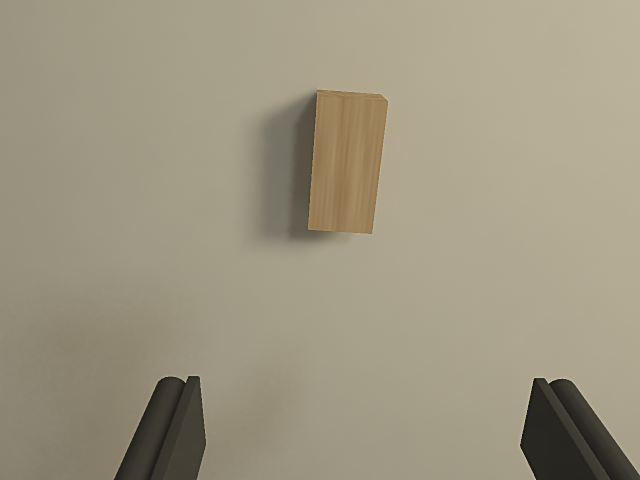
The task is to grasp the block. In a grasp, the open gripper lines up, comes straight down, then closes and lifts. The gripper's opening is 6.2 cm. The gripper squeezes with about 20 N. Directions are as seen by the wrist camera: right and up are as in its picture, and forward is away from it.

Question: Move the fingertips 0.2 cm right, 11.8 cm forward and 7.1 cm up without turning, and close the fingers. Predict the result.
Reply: It's held firmly, and lifts cleanly.

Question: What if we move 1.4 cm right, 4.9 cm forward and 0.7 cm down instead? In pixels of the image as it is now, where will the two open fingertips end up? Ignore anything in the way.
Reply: [291, 377] and [506, 378]

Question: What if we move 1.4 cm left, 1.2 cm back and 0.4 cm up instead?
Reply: [102, 413] and [470, 415]
